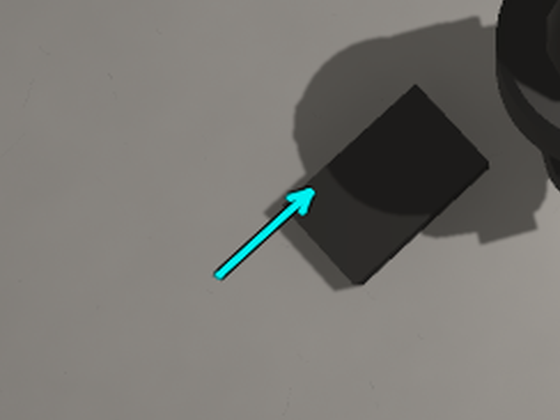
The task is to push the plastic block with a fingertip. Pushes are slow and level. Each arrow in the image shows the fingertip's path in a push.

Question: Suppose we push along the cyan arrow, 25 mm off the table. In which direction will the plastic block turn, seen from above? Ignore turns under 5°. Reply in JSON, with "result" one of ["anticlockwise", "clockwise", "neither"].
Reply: {"result": "clockwise"}
